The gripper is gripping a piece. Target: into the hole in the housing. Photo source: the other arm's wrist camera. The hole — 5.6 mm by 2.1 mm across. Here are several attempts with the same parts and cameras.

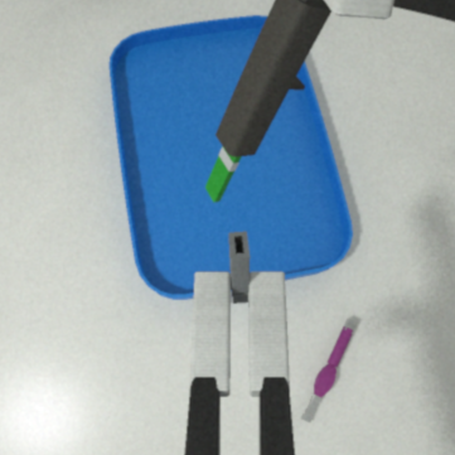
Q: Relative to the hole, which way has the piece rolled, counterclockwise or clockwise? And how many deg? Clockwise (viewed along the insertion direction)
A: Counterclockwise, 23°
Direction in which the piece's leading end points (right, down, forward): [-0.34, 0.51, 0.79]

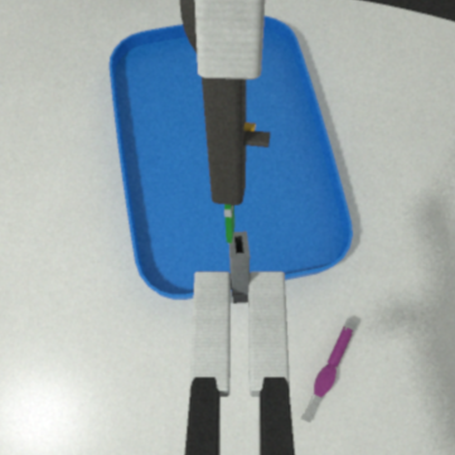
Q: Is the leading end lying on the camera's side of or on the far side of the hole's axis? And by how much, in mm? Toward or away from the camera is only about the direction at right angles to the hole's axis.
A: Camera's side, 2 mm
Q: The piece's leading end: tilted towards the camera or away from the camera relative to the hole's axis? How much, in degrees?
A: Away, 1°
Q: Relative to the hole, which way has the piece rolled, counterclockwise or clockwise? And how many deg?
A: Clockwise, 13°
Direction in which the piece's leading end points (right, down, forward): [0.01, 0.51, 0.86]

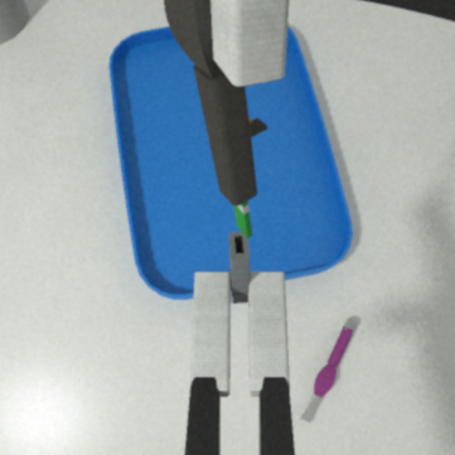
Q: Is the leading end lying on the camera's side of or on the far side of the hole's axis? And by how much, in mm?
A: Far side, 2 mm
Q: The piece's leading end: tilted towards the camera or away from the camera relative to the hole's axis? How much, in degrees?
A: Away, 2°
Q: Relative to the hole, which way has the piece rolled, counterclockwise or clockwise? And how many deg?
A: Counterclockwise, 29°
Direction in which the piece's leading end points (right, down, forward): [0.10, 0.48, 0.87]

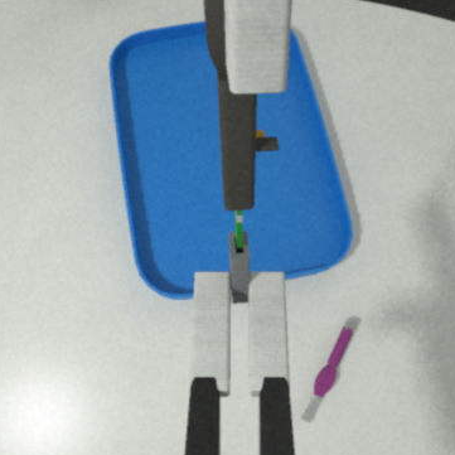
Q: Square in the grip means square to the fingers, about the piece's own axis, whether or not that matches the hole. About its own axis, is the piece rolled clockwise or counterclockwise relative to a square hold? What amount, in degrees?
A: 0°
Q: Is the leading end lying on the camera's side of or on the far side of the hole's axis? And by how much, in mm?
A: 0 mm
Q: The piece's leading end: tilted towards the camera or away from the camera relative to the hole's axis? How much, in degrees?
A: 0°
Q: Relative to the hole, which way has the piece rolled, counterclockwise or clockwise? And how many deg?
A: 0°
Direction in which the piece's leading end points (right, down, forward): [0.01, 0.52, 0.85]

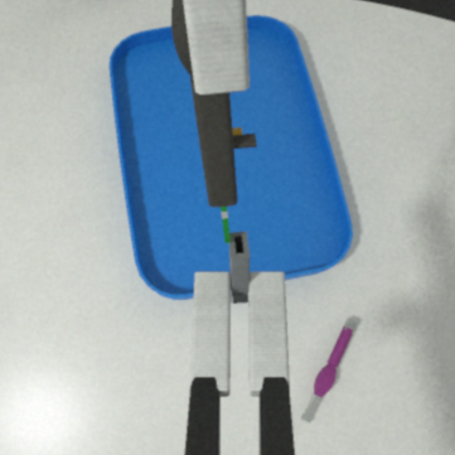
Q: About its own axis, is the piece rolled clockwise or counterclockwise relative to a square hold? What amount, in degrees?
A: 0°
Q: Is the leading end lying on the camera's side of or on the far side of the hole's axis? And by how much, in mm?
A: Far side, 2 mm
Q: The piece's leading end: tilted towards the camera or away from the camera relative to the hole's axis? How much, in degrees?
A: 0°
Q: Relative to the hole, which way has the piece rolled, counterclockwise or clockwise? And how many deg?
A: 0°
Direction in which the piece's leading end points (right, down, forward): [0.05, 0.52, 0.85]

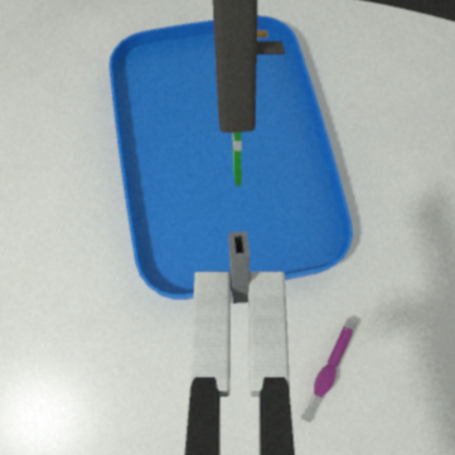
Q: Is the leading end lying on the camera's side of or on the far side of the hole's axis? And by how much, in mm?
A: 0 mm
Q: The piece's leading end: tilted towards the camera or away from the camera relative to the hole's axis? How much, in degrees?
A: 0°
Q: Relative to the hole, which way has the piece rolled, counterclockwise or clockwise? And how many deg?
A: 0°
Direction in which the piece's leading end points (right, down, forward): [0.01, 0.52, 0.85]

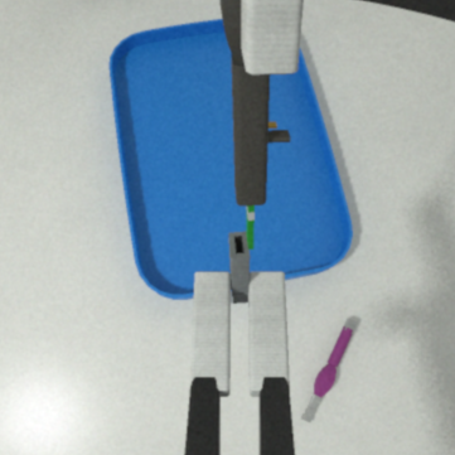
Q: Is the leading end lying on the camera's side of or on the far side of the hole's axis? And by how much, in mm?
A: Camera's side, 1 mm
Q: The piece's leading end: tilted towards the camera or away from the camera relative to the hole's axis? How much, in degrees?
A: Towards, 7°
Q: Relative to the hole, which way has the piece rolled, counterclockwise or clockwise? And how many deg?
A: 0°
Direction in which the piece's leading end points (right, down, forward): [0.01, 0.62, 0.78]

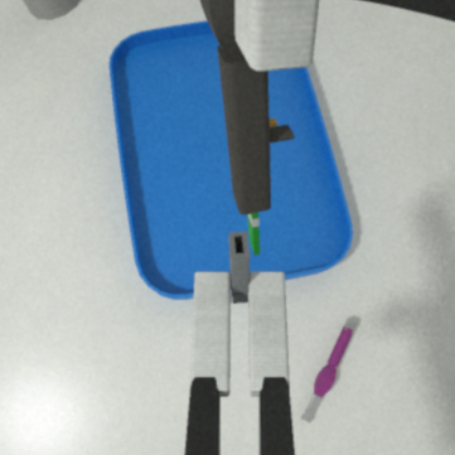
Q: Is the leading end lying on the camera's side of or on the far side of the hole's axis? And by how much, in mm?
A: Camera's side, 8 mm
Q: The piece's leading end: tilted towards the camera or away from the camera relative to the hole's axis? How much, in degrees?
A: Towards, 2°
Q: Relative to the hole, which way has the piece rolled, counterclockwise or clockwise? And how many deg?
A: Counterclockwise, 8°
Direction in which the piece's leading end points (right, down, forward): [0.06, 0.55, 0.83]
